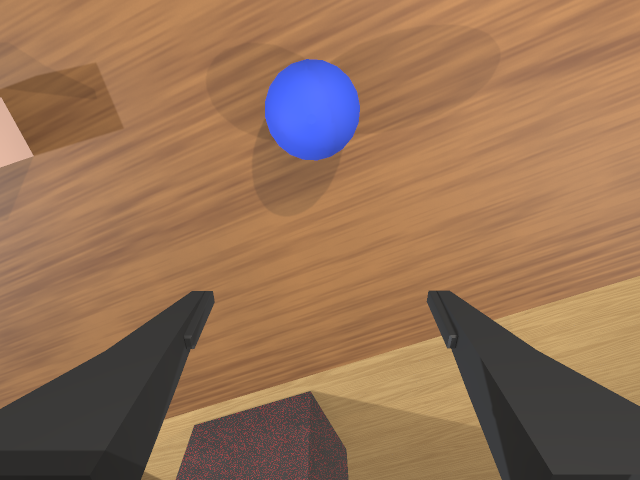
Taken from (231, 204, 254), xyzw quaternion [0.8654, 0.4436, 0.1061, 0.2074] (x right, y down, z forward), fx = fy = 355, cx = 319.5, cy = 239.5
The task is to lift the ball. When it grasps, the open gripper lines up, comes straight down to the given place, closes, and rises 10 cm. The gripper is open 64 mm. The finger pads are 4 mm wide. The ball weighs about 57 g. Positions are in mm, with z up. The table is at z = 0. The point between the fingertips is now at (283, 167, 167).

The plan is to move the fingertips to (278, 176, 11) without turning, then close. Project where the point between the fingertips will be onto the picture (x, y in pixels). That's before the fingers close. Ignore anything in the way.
(328, 149)

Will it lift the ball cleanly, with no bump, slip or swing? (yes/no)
no
